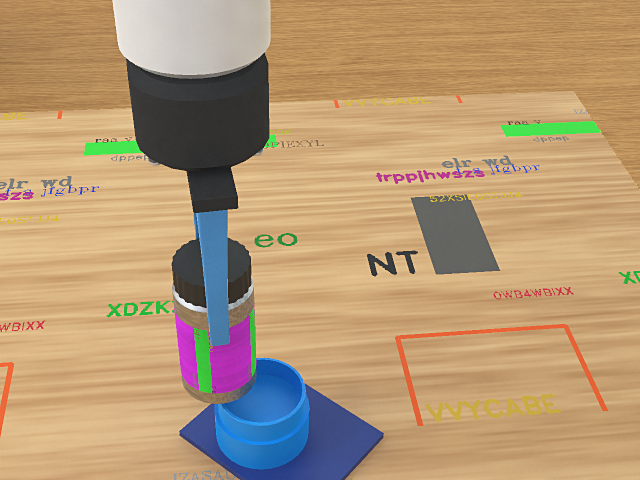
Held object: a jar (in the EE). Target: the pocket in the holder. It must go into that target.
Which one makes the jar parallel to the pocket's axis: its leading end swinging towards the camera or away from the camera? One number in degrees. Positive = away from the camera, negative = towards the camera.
1
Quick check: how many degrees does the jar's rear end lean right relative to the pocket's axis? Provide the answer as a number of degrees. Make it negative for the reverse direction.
0
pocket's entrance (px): (261, 389)
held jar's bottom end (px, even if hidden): (219, 378)
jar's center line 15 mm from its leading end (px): (218, 356)
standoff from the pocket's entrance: 8.0 mm
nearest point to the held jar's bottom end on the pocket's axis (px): (261, 378)
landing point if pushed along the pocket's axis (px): (220, 389)
